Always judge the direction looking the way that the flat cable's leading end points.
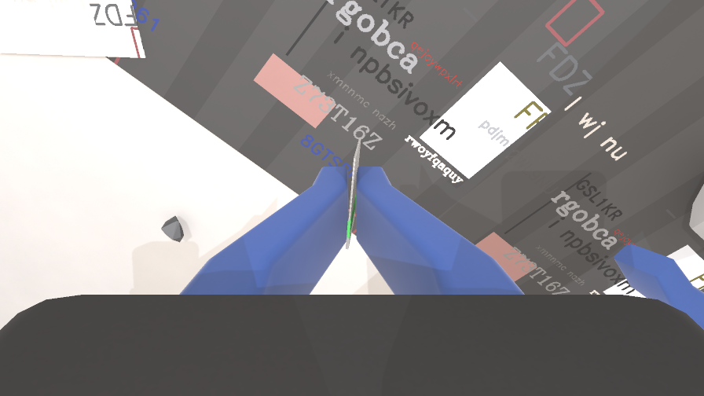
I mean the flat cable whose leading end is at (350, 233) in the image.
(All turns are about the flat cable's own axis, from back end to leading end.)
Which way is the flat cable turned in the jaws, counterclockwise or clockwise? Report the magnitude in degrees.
Clockwise, 5°
